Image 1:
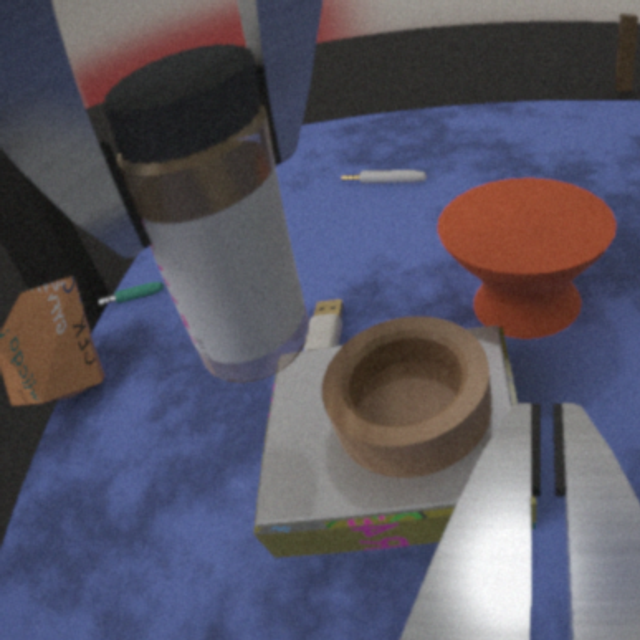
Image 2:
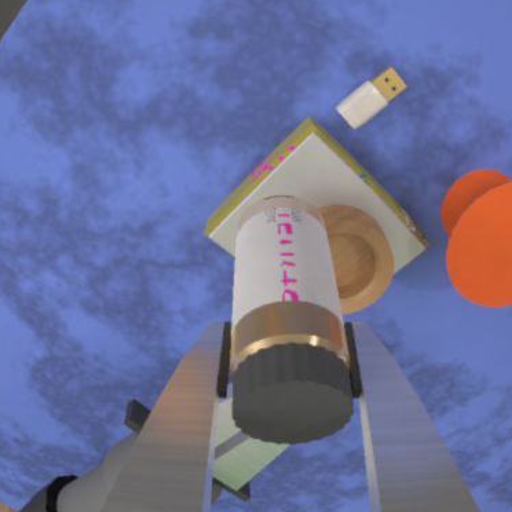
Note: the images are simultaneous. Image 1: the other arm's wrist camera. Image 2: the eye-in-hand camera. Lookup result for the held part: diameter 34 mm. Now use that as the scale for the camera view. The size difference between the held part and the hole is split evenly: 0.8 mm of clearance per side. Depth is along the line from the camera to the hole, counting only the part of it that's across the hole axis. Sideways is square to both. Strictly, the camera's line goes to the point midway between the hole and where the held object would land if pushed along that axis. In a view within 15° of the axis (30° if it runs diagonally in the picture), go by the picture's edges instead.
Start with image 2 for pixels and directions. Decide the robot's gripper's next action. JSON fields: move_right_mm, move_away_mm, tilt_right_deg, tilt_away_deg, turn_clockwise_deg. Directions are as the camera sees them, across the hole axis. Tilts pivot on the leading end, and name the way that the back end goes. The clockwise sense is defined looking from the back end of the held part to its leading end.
{"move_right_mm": 21.7, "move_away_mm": 35.7, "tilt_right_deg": 0, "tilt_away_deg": -8, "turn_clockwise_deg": 0}
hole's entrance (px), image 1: (403, 374)
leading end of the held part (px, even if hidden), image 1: (255, 339)
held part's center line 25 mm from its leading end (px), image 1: (233, 277)
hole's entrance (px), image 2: (339, 270)
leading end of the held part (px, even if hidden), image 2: (280, 229)
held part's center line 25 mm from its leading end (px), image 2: (283, 271)
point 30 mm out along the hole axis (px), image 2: (348, 310)
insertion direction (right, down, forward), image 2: [-0.01, -0.62, 0.79]
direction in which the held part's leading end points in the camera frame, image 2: [-0.03, -0.73, 0.69]
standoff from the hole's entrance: 19.4 mm
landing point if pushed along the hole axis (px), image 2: (280, 208)
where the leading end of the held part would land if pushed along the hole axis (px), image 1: (276, 383)
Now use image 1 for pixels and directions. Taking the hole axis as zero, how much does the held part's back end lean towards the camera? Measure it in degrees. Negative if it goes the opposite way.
+7.1
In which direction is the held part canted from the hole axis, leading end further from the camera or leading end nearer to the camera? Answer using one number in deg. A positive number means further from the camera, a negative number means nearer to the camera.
+7.1
